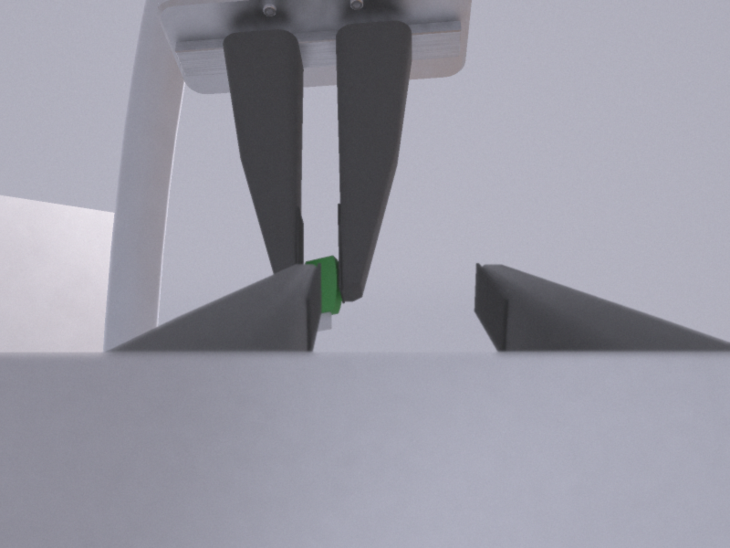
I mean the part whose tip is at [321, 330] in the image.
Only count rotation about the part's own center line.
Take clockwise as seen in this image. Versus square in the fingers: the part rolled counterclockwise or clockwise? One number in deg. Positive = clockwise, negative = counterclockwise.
-19
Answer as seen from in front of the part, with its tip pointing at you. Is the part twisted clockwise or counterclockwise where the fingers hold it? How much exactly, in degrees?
Counterclockwise, 19°
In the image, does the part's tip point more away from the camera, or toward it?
Toward
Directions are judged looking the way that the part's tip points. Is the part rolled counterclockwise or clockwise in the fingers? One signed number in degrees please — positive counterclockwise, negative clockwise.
-19
